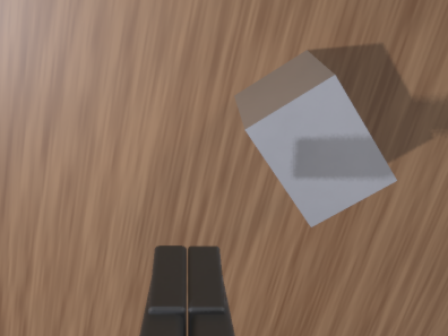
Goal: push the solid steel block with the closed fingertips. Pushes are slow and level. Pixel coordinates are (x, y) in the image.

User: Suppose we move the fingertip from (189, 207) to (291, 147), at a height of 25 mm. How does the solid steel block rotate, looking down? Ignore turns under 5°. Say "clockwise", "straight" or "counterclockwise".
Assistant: straight
